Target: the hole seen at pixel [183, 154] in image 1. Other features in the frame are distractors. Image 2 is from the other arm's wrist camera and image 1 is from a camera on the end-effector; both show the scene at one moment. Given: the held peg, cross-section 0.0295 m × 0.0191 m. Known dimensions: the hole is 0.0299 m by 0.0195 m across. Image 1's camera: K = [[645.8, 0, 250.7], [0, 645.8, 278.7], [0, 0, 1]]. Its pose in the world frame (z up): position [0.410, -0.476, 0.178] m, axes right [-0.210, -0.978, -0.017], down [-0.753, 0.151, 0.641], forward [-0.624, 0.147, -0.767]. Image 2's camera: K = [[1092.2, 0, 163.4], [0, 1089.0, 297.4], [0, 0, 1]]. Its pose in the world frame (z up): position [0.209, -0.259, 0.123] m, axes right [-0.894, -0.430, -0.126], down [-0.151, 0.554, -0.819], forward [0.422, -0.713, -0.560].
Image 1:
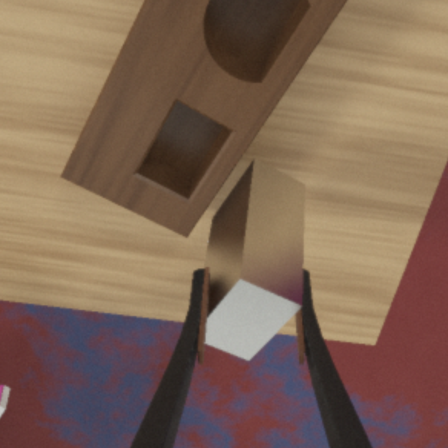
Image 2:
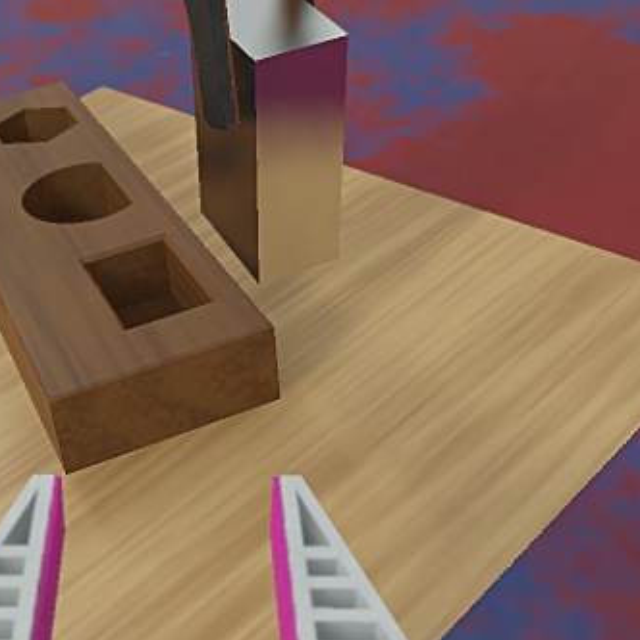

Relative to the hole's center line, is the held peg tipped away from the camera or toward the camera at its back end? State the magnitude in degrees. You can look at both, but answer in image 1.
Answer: Away, 6.8 degrees
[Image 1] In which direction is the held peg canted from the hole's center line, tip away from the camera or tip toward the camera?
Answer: Toward
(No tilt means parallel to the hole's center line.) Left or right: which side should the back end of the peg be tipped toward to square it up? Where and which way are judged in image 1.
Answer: Right
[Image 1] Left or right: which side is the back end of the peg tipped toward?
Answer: Left
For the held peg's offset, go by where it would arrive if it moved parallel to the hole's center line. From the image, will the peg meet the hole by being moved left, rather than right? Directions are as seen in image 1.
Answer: Yes
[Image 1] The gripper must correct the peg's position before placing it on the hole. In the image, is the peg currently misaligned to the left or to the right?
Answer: To the right
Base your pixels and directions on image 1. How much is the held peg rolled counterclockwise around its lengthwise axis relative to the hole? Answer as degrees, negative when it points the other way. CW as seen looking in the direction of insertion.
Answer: 1.6
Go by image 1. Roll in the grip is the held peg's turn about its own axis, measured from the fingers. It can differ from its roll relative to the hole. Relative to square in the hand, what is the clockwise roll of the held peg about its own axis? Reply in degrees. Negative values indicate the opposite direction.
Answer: 29.3
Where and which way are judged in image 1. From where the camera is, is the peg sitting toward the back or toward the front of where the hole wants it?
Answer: back
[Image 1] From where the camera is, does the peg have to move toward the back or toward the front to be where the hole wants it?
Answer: front
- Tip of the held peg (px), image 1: [257, 201]
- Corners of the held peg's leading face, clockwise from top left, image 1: [254, 158], [305, 184], [260, 240], [212, 217]
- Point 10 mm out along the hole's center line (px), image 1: [180, 170]
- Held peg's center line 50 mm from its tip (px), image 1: [245, 314]
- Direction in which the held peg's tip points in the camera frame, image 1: [0.07, -0.72, 0.69]
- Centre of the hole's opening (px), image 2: [145, 278]
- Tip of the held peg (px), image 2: [267, 234]
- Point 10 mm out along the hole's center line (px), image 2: [139, 240]
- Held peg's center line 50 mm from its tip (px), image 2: [264, 29]
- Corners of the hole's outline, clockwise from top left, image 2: [83, 260], [162, 235], [213, 299], [126, 327]
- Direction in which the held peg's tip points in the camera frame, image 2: [0.07, 0.75, 0.65]
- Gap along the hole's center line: 2.5 mm
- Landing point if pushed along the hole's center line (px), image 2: [268, 243]
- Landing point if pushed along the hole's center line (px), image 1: [257, 197]
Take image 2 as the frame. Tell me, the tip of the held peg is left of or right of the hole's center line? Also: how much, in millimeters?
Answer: Right, 27.8 mm
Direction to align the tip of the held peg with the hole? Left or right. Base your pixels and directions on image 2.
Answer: Left
